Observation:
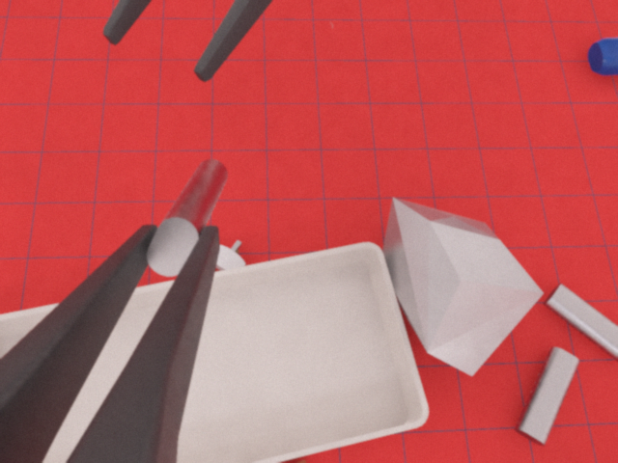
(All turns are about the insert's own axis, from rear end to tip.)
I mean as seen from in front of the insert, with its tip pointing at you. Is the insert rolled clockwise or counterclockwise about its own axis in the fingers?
Counterclockwise

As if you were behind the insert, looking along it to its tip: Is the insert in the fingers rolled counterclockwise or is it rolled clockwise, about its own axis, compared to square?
Clockwise

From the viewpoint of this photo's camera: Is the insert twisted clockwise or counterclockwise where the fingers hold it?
Clockwise
